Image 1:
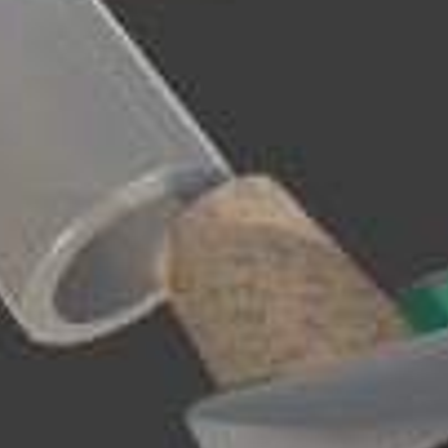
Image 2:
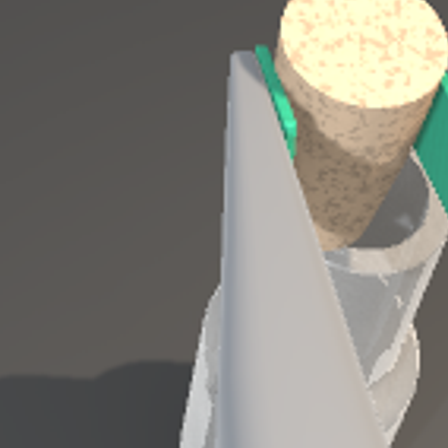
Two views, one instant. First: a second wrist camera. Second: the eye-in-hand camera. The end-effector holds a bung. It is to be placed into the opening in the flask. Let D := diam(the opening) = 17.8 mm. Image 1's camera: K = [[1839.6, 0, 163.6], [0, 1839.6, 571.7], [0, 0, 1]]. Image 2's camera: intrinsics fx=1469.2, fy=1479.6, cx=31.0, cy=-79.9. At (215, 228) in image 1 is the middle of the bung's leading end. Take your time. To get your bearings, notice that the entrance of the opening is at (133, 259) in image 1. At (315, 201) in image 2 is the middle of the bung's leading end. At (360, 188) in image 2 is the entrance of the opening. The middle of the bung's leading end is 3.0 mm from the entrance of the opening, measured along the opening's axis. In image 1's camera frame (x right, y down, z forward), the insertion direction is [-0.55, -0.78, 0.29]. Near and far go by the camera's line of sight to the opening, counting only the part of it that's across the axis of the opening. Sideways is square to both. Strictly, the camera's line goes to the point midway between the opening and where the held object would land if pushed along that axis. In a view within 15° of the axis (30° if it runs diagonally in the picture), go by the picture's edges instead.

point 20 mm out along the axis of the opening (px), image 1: (254, 422)
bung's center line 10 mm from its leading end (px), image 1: (276, 310)
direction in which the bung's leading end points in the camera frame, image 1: [-0.54, -0.79, 0.30]
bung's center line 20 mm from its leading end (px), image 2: (343, 110)
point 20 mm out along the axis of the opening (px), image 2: (389, 98)
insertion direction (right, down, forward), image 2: [-0.01, 0.67, 0.74]
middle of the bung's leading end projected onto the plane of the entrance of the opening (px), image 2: (312, 214)
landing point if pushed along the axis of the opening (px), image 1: (197, 204)
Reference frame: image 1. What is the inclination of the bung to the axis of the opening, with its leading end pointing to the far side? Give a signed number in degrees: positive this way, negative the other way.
0
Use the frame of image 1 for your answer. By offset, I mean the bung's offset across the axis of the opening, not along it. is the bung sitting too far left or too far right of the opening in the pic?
too far right
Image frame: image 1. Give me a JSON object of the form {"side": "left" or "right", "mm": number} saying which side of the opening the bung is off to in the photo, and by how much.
{"side": "right", "mm": 7.7}
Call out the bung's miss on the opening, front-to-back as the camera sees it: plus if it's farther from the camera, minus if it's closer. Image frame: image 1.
-0.9 mm
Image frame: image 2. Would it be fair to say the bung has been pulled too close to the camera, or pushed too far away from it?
pulled
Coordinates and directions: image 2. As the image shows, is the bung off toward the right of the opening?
No
